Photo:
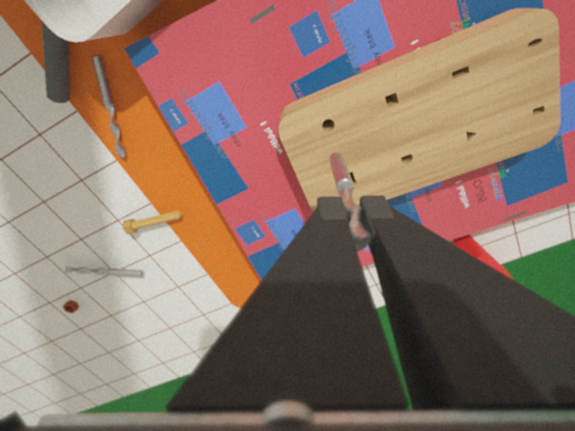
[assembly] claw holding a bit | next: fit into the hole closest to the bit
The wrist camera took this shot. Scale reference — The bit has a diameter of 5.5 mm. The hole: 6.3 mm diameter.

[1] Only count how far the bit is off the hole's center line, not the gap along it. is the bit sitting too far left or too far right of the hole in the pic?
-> too far left
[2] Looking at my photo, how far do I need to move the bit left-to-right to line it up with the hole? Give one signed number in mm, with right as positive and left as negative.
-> +0.9 mm
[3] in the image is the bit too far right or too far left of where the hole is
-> too far left
